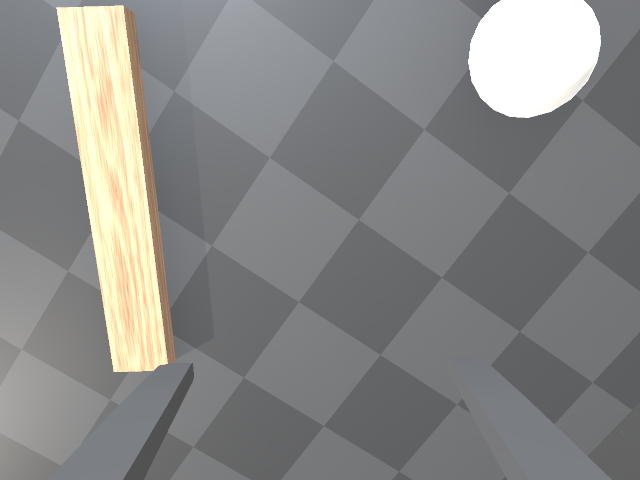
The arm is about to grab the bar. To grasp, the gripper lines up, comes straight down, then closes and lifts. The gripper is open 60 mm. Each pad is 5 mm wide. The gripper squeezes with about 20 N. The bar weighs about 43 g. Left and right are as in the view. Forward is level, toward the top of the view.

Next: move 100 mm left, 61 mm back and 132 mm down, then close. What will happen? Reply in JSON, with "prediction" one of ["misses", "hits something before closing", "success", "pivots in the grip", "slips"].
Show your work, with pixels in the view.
Open fingertips: [90, 347] and [196, 344]
Their height above the table: 6 mm
Way in: clear.
The fingers overlap it by 7 mm from their tips.
Width at the pads: 30 mm
Once gripped, the pads press on it head-on.
Weight: about 43 g
Center of mass: [123, 204], 81 mm horizontally from the middle of where it's gripped
The pads can hold that.
Answer: {"prediction": "success"}
